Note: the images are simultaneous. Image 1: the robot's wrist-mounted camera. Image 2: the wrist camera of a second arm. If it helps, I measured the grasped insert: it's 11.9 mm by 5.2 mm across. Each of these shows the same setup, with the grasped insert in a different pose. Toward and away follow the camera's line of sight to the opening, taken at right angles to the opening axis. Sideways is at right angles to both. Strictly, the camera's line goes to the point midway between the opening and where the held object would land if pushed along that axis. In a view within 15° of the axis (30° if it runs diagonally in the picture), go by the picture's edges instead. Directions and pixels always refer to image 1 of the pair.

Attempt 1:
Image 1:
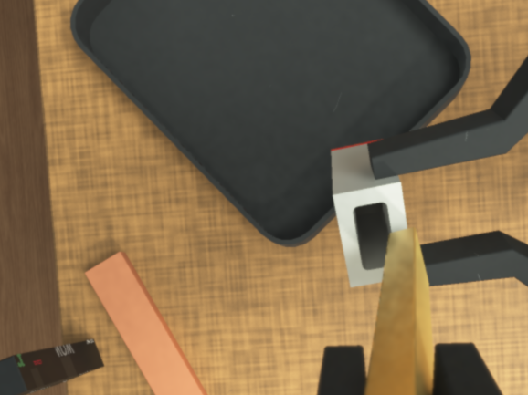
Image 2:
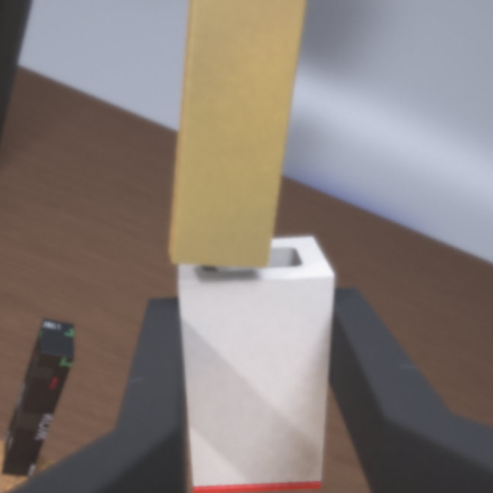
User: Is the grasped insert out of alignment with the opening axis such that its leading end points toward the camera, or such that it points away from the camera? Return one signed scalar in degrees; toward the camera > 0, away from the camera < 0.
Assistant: -8.7

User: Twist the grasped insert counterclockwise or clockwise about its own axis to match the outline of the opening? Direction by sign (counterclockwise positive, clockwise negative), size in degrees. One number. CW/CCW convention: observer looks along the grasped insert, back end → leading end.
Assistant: -5.3

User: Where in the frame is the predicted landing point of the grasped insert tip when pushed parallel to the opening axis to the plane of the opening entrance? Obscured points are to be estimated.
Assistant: [407, 253]

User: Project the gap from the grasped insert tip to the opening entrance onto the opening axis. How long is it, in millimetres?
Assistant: 3 mm

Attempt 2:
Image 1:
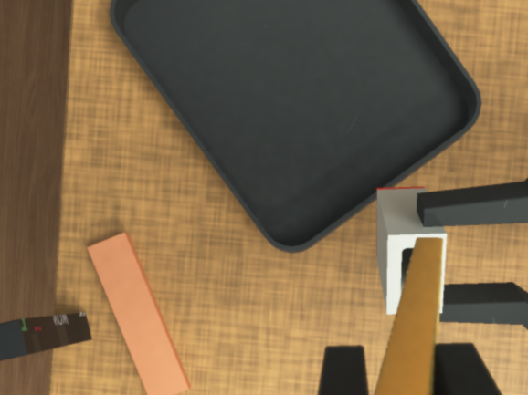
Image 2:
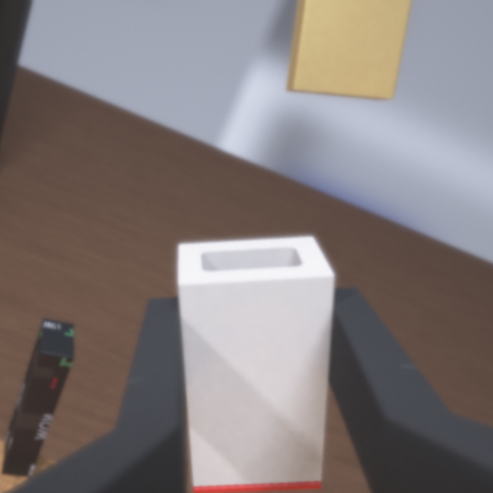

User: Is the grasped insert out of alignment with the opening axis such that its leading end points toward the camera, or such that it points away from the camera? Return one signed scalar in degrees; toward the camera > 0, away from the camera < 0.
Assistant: -11.7

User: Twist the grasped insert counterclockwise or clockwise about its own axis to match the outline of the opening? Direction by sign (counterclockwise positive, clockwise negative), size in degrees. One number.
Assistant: -0.1

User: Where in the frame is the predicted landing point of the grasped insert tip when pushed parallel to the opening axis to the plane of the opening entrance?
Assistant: [415, 230]

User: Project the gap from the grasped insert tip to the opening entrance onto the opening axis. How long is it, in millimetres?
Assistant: 21 mm

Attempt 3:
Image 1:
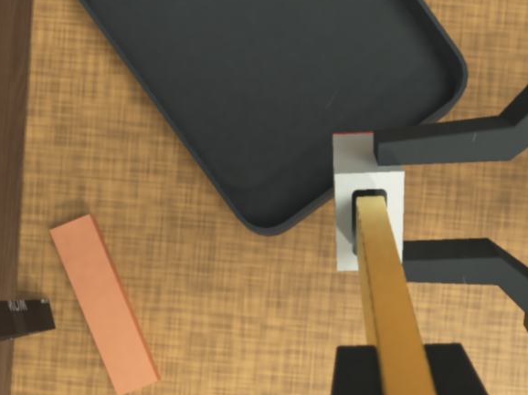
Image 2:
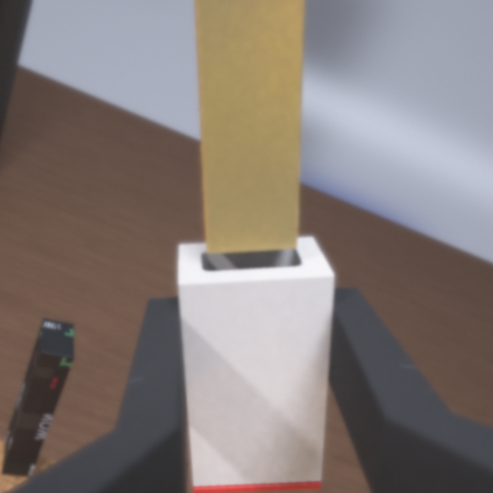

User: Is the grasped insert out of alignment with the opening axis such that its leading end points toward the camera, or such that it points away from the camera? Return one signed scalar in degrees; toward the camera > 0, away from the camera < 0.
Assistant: 0.0

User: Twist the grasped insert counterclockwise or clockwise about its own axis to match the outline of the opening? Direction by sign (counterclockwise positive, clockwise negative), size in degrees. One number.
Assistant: 0.0

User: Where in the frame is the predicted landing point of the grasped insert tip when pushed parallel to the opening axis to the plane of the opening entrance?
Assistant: [369, 223]

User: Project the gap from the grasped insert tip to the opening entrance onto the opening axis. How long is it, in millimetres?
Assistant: 2 mm

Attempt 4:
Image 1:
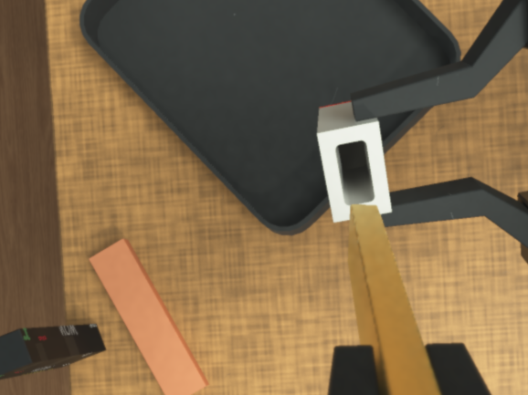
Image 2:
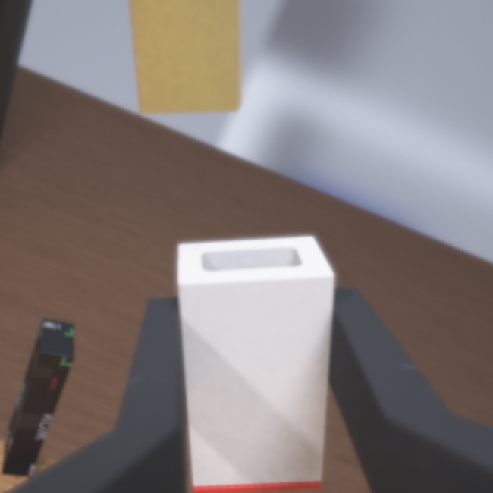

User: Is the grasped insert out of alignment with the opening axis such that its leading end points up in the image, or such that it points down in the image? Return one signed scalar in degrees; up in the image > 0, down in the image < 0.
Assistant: -0.3

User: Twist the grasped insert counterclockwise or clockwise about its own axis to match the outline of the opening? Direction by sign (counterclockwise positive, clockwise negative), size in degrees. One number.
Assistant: 11.9

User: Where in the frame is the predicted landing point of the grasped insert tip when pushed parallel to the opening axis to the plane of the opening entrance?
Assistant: [358, 205]

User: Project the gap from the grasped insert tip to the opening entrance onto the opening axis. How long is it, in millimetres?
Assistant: 20 mm

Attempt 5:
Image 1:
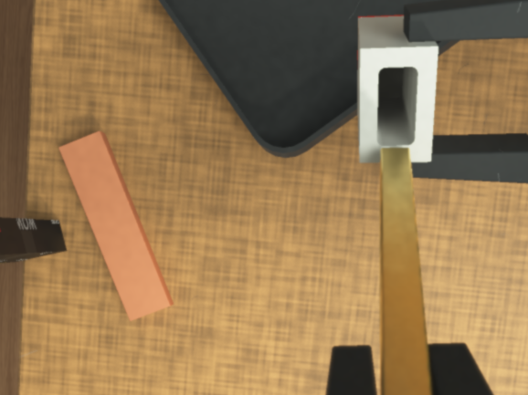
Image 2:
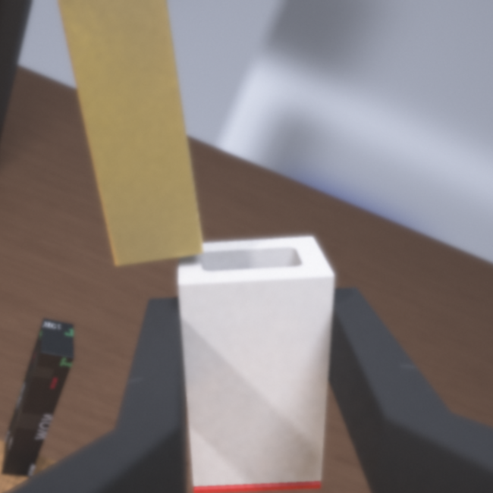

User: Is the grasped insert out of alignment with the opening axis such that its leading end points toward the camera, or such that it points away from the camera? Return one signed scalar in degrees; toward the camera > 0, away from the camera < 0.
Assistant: 4.5

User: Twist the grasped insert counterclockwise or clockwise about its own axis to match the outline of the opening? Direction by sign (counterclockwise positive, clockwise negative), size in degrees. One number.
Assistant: -0.5

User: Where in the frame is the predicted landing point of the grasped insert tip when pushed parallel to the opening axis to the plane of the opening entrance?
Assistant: [393, 175]

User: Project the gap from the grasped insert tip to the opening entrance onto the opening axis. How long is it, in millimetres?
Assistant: 2 mm
